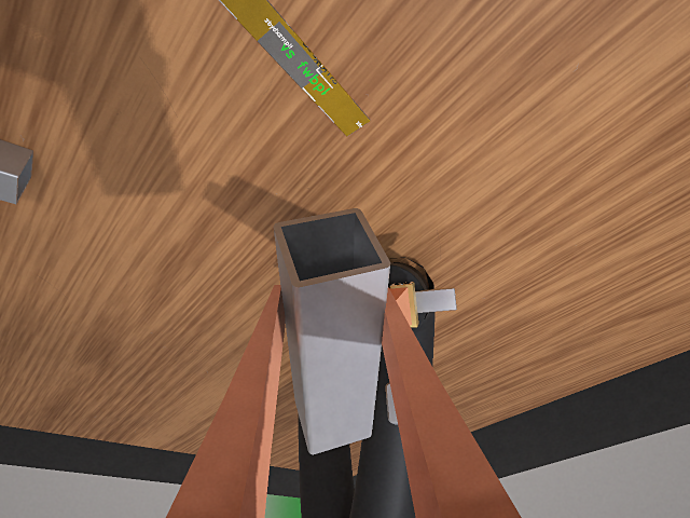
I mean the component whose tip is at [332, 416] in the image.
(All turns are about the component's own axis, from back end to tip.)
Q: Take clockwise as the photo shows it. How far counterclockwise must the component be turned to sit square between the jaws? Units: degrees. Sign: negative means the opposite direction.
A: -15
